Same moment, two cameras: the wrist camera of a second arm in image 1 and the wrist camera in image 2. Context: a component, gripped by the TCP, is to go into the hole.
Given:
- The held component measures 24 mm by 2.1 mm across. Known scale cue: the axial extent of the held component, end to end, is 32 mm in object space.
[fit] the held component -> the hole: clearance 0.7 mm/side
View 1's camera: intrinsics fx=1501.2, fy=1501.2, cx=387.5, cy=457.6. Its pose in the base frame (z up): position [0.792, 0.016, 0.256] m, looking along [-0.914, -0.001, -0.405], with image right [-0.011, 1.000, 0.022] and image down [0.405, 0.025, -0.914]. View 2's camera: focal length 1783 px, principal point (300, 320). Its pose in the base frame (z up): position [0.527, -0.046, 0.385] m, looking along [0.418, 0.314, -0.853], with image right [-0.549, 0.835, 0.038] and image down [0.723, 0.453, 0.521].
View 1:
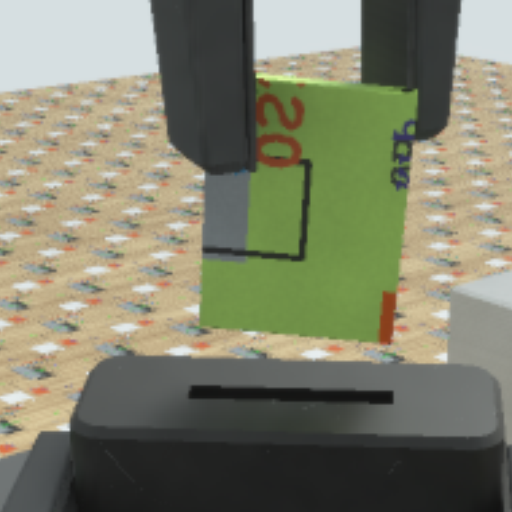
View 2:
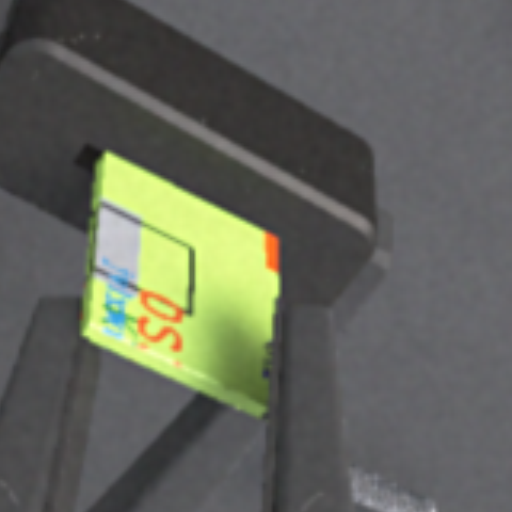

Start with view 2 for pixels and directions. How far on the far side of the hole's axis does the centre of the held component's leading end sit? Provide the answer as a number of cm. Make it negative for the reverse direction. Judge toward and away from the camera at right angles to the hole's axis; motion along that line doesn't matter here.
-0.4
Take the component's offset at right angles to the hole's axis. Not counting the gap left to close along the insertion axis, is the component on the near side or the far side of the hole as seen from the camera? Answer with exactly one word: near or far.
near
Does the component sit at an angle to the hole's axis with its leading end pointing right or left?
left
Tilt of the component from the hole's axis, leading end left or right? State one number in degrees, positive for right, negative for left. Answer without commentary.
-3
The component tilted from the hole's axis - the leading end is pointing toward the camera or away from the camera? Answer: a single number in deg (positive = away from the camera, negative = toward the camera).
-3
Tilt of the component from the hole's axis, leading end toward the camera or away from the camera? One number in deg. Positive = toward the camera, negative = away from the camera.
3
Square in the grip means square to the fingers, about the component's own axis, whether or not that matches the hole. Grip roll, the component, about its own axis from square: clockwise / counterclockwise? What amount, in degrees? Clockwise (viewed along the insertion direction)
clockwise, 32°
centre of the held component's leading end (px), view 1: (296, 332)
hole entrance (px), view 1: (291, 394)
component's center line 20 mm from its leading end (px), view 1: (306, 181)
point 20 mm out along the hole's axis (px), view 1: (290, 243)
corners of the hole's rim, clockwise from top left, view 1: (190, 385), (393, 391), (393, 404), (187, 398)
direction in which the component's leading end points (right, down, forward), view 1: [-0.09, 0.85, 0.51]
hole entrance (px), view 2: (168, 201)
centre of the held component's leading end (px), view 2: (188, 201)
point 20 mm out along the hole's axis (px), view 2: (155, 294)
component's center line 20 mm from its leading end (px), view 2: (185, 305)
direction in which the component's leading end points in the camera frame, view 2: [-0.03, -0.64, 0.77]
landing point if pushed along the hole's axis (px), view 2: (191, 174)
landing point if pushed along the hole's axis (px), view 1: (296, 376)
